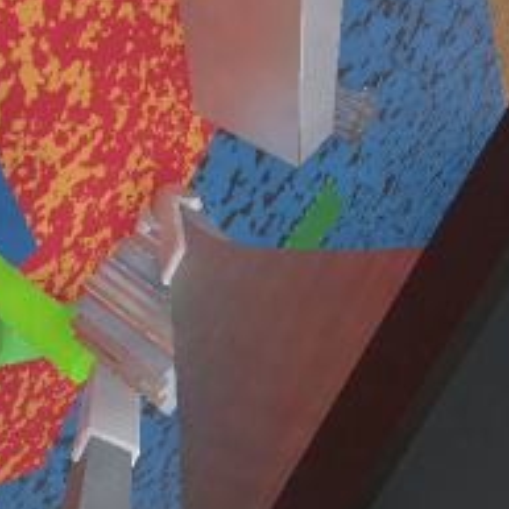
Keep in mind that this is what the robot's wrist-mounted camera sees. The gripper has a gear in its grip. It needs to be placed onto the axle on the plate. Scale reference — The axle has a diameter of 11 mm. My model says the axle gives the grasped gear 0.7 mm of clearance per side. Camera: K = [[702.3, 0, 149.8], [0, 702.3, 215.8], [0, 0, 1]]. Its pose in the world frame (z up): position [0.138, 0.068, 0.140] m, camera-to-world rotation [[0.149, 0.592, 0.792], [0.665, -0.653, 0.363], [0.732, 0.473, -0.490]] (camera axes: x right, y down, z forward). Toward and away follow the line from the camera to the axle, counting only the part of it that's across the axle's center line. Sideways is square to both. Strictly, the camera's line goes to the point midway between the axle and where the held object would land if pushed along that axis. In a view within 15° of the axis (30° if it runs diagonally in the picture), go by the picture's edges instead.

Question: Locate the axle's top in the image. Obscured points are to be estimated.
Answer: x=90, y=361
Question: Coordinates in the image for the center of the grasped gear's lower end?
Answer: x=121, y=288
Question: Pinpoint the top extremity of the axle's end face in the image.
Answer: x=105, y=340
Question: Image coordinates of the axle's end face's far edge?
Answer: x=99, y=367
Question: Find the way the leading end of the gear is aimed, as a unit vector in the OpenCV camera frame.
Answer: [-0.73, -0.47, 0.49]
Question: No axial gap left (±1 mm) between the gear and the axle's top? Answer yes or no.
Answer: yes
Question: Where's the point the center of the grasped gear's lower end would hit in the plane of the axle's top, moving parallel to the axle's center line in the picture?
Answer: x=120, y=287
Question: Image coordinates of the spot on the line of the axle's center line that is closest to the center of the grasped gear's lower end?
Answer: x=90, y=361
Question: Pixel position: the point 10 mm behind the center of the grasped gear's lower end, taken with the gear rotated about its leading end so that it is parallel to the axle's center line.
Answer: x=156, y=314
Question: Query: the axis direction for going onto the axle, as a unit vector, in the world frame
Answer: [0.00, 0.00, -1.00]
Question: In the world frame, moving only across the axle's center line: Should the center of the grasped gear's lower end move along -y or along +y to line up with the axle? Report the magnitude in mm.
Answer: 13.2 mm -y
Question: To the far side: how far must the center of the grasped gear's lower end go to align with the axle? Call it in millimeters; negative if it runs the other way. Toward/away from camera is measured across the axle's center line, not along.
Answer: 9.6
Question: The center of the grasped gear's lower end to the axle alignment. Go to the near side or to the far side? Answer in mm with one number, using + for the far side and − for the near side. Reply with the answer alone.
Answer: 9.6
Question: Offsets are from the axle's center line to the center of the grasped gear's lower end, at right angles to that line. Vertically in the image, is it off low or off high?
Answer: High
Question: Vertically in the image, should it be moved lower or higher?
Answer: Lower
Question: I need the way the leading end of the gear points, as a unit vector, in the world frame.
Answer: [0.00, 0.00, -1.00]
